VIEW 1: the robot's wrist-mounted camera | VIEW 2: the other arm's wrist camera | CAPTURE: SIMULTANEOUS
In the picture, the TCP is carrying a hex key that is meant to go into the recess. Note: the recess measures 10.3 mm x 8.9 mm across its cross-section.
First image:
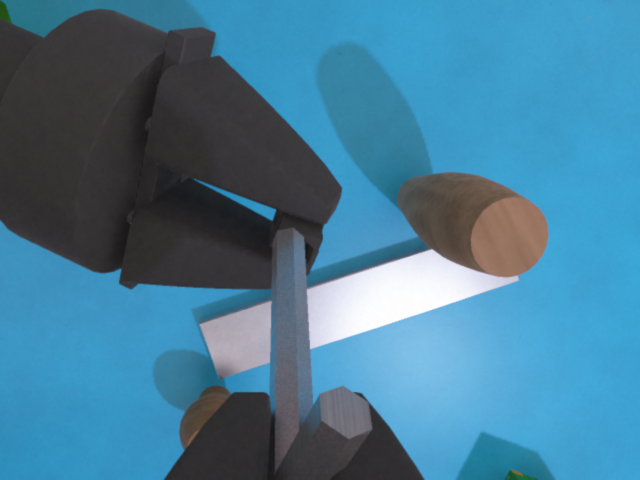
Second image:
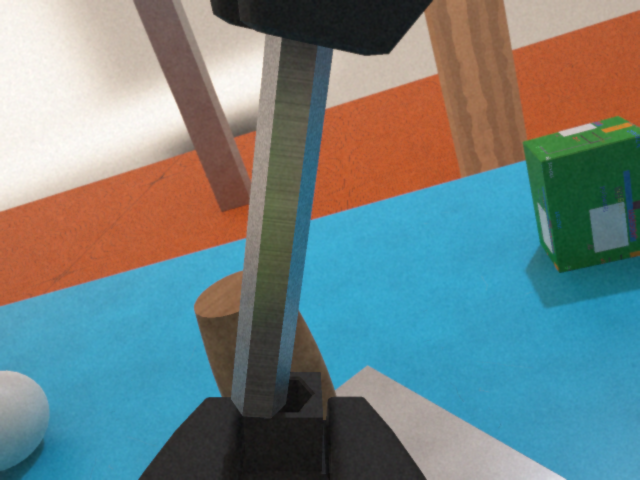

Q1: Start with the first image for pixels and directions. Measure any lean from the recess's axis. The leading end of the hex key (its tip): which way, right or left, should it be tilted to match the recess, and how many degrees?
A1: Right, 2.6°

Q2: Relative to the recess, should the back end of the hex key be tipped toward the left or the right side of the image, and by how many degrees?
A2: Toward the left side, 2.6 degrees

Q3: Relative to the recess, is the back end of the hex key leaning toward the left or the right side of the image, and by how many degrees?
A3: Toward the right side, 2.6 degrees

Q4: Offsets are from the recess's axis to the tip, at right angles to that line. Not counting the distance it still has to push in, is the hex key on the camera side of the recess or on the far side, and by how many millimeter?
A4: On the camera side, 5 mm.

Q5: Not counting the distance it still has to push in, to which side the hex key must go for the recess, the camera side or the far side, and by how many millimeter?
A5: To the far side, 5 mm.

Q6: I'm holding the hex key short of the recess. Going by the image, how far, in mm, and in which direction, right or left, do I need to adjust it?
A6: 3 mm, right

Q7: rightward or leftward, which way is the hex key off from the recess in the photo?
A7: leftward

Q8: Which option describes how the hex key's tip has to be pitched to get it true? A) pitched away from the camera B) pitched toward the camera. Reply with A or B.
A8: A

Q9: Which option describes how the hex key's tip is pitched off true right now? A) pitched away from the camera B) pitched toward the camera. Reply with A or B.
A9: B
